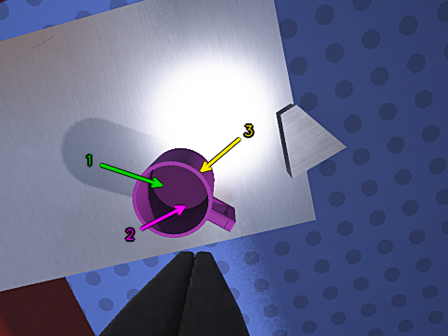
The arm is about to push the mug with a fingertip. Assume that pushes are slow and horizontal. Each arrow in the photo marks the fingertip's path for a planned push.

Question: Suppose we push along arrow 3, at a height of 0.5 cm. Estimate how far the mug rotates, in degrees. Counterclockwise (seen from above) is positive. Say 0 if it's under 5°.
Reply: 0
